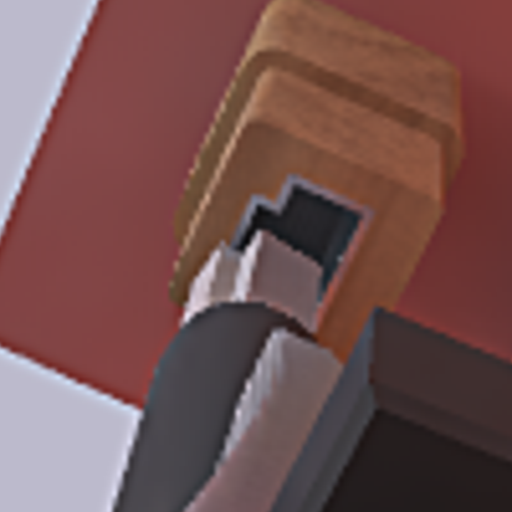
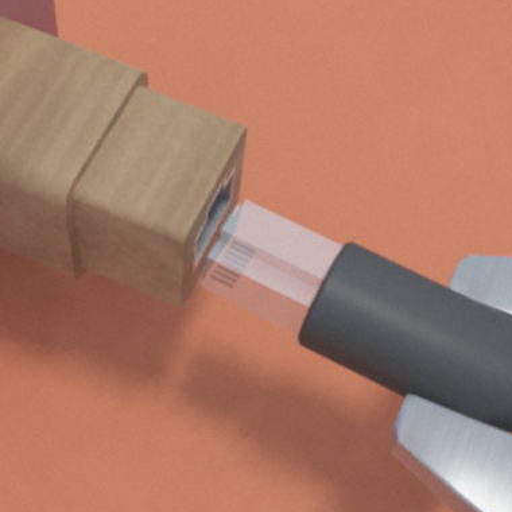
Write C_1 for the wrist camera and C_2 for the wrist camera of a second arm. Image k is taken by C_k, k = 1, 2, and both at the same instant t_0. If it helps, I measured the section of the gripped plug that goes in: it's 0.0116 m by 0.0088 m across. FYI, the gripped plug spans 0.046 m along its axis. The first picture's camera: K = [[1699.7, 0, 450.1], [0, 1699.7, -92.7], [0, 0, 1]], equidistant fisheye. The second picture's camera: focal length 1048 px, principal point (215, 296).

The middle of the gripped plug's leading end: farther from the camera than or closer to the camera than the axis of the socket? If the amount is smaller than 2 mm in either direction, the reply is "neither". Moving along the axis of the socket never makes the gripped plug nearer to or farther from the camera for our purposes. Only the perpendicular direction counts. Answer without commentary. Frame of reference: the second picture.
closer

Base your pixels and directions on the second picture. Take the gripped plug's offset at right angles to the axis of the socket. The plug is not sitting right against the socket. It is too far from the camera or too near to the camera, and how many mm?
Too near to the camera, by 4.1 mm.

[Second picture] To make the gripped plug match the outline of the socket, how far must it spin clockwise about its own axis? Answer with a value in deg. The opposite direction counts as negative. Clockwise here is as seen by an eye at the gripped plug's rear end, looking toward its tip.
-8.8

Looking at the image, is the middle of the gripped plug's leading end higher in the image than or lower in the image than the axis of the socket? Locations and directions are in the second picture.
lower

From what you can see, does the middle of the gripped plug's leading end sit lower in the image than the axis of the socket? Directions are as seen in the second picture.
yes

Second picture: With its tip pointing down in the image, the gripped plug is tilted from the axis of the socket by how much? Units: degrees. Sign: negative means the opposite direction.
-3.9

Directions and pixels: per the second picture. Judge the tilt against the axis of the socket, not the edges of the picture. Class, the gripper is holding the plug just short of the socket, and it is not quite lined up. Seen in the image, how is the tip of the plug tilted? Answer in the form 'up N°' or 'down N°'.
up 3.9°

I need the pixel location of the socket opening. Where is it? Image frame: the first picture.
(302, 252)

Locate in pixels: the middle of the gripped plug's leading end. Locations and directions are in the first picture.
(259, 292)

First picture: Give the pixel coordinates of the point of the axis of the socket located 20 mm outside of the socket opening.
(283, 348)

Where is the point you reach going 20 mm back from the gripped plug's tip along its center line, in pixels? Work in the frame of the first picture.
(234, 408)

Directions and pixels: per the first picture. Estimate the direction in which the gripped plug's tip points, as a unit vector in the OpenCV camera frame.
[0.00, -0.27, 0.96]

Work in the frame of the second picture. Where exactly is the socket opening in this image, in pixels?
(213, 220)

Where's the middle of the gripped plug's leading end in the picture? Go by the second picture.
(222, 242)

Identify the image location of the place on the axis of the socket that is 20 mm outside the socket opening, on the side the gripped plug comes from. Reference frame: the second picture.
(347, 273)

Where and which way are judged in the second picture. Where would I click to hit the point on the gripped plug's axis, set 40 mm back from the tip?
(495, 376)

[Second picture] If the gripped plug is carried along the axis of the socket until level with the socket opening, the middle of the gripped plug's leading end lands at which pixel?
(202, 234)

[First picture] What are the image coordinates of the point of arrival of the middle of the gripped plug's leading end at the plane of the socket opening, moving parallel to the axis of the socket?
(262, 278)

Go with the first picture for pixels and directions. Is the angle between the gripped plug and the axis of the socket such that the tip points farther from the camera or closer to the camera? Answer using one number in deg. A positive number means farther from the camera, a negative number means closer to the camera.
-3.9

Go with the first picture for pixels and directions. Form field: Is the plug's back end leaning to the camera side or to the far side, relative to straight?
The back end leans 3.9° to the far side.
